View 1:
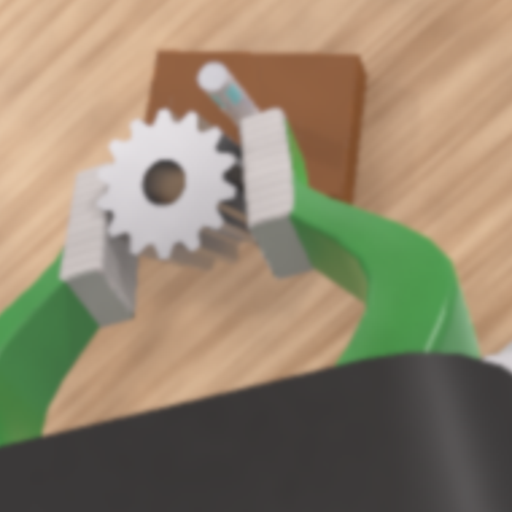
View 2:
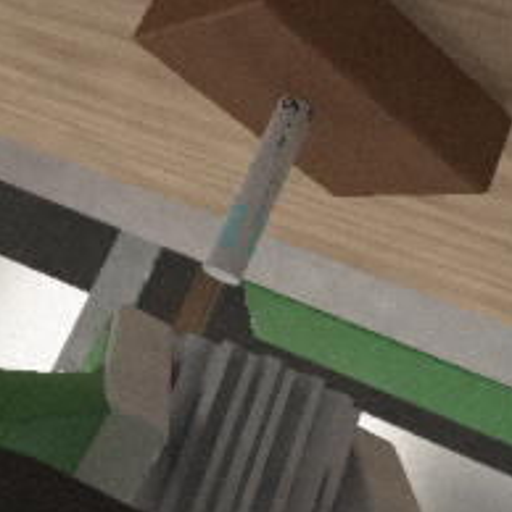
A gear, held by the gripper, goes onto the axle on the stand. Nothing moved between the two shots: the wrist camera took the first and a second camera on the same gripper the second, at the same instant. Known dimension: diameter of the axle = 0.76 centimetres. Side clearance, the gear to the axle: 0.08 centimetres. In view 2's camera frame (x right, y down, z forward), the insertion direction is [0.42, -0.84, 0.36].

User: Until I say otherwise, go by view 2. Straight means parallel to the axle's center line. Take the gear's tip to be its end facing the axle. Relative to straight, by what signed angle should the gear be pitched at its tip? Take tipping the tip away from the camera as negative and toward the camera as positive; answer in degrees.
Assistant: +1.7°
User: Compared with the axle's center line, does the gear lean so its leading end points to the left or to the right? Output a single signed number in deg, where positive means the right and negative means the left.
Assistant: -3.0
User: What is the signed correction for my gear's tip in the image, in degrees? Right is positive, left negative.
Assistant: 3.0°
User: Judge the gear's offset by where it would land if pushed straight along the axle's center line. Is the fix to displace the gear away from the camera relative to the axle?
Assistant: Yes
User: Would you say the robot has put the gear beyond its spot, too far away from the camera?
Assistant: No
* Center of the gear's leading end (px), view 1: (206, 203)
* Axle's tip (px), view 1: (212, 76)
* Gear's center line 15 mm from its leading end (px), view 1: (179, 190)
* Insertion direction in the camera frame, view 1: [0.34, 0.30, 0.89]
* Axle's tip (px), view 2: (221, 275)
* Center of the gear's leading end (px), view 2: (262, 376)
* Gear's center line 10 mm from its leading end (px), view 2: (237, 445)
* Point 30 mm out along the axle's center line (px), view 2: (151, 429)
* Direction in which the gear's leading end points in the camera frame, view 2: [0.37, -0.84, 0.39]
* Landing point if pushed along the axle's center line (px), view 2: (313, 253)
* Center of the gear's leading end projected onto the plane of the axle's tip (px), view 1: (233, 222)
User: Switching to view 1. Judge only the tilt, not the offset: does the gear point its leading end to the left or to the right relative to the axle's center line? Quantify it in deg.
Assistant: 1.9° right
